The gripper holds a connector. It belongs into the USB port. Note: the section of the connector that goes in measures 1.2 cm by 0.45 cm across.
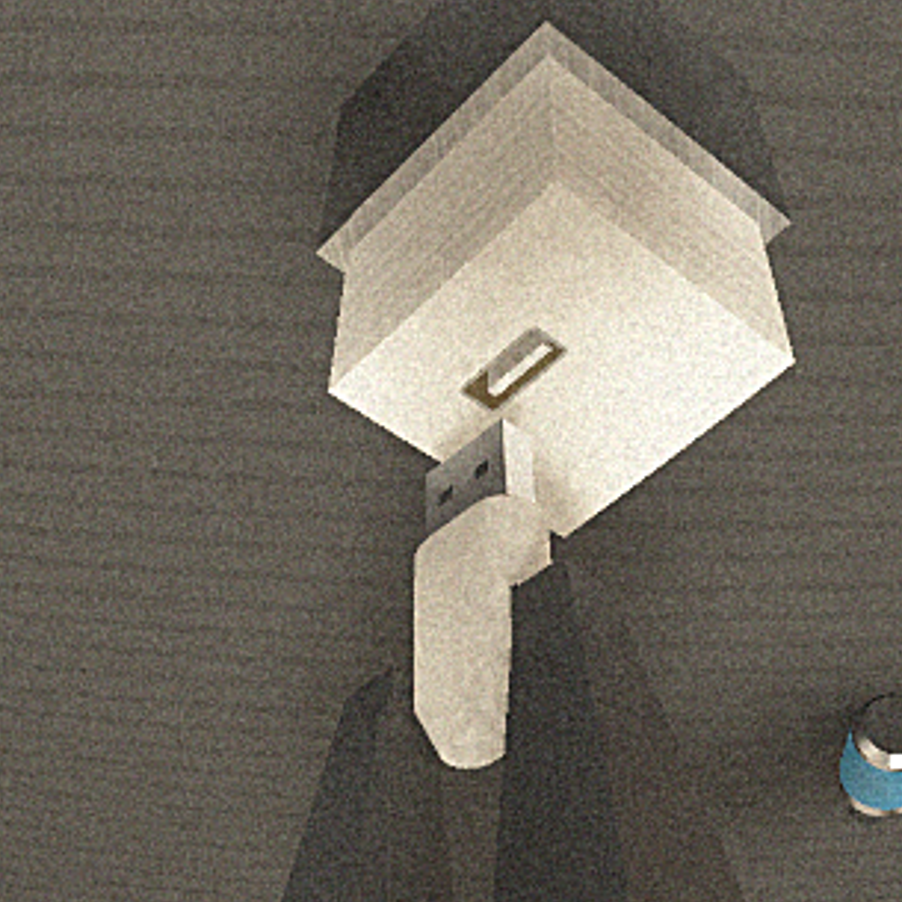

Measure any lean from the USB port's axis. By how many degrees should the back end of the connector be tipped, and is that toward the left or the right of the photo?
2°, toward the left.
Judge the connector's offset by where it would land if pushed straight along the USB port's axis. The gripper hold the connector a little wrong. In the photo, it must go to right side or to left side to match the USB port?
Right side
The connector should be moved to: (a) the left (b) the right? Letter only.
b
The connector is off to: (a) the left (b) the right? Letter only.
a
